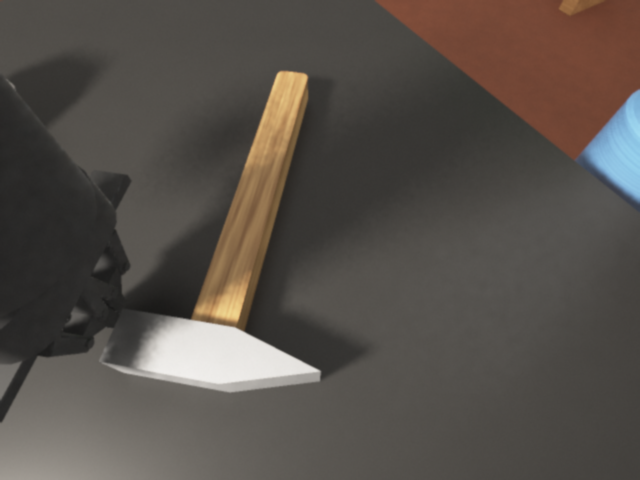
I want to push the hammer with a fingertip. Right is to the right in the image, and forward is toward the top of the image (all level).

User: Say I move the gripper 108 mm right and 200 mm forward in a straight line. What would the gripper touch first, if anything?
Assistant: The hammer
